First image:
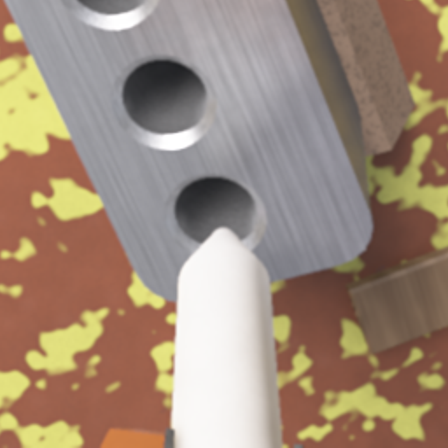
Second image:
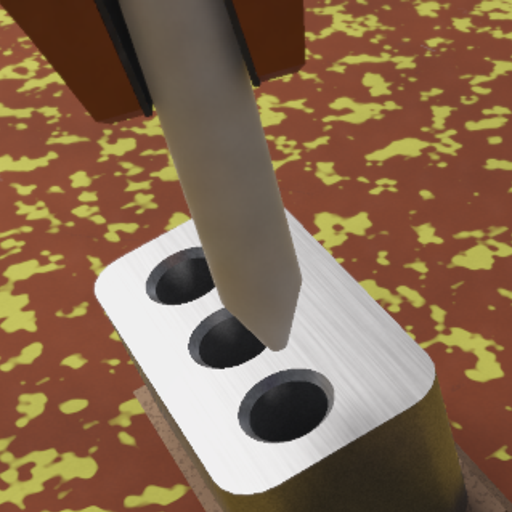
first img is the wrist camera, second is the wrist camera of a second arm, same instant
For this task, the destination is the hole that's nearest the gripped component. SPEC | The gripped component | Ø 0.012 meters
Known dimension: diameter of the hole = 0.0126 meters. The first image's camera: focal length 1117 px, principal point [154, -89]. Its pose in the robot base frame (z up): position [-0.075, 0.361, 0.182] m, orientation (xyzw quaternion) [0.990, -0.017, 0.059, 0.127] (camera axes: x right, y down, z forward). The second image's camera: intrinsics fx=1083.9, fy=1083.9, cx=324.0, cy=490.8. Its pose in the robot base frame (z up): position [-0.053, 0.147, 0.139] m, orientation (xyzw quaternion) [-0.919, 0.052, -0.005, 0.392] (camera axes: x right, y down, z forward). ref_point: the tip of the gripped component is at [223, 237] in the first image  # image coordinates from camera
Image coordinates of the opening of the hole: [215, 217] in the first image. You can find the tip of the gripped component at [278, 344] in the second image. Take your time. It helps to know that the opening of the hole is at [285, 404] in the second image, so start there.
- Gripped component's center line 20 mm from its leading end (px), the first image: [225, 332]
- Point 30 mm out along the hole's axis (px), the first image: [199, 362]
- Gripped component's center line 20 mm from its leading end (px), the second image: [244, 231]
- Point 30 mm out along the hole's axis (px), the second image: [220, 250]
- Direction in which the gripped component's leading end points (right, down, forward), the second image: [0.20, 0.66, 0.73]
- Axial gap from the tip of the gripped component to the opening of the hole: 9.1 mm
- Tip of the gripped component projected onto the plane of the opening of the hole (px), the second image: [295, 386]
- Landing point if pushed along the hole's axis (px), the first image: [227, 199]

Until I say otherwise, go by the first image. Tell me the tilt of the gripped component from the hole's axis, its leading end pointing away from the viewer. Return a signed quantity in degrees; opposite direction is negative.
2

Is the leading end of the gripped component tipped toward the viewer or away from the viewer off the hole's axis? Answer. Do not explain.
Away

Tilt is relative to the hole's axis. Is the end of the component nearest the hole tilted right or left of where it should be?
left

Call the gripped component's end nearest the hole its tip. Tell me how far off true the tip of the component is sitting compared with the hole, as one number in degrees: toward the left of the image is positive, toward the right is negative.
4°

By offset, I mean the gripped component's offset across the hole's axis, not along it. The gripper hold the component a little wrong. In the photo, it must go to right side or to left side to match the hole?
Left side

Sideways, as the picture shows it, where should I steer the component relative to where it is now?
Further left

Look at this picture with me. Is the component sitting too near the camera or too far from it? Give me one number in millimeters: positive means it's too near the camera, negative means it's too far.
+3.4 mm

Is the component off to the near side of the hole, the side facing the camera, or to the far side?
near

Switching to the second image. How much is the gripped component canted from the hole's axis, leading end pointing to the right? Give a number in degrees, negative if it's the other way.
-4
